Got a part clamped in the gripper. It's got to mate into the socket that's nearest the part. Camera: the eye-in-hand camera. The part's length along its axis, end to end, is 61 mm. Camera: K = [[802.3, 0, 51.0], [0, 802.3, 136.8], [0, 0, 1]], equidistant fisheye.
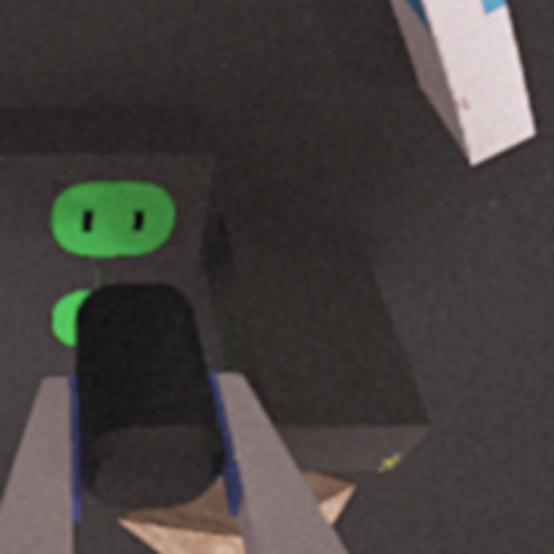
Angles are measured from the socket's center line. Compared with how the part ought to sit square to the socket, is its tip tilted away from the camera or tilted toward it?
Away from the camera
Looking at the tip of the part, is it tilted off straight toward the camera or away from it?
Away
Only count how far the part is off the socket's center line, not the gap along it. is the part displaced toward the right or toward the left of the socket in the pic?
toward the right
